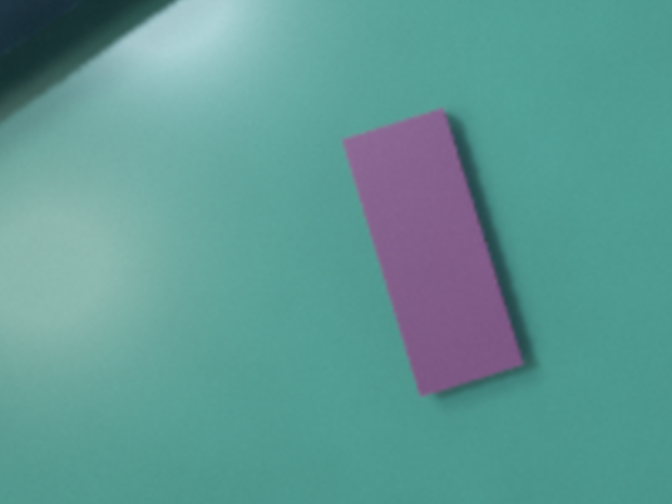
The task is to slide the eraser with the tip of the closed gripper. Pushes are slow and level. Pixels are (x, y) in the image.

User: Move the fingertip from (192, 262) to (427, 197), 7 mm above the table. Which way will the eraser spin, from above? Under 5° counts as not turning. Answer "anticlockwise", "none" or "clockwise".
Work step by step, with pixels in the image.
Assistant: In the image, it goes mostly right.
The center of mass is at (432, 249).
The push's line passes above the center of mass.
Pushing right, above the center of mass, turns it clockwise.
Answer: clockwise
